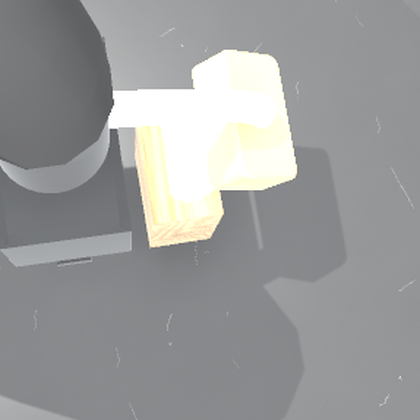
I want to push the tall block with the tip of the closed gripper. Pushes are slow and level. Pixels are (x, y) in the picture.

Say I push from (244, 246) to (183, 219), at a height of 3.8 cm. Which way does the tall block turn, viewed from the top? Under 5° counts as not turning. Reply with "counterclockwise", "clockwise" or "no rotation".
clockwise
